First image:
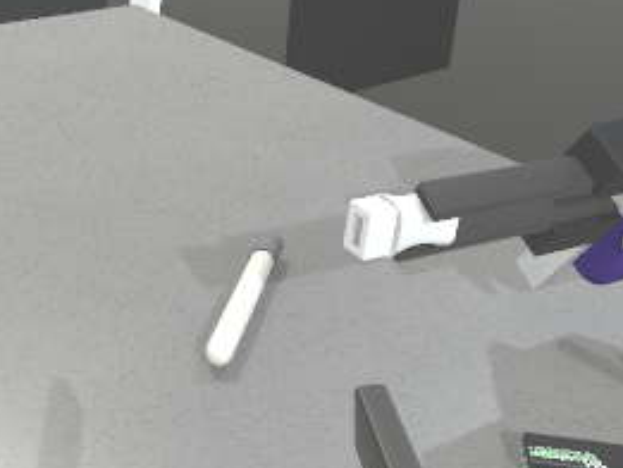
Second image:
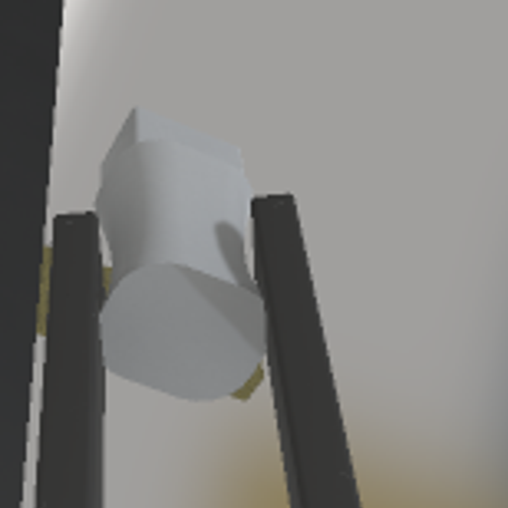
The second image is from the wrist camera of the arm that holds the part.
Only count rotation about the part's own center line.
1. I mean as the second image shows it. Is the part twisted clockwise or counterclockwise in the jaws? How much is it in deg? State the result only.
30° clockwise

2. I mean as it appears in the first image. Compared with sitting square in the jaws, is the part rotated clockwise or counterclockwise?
Counterclockwise

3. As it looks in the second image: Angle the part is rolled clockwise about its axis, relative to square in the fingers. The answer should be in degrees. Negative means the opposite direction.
30

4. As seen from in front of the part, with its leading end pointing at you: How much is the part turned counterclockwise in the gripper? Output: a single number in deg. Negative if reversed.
30
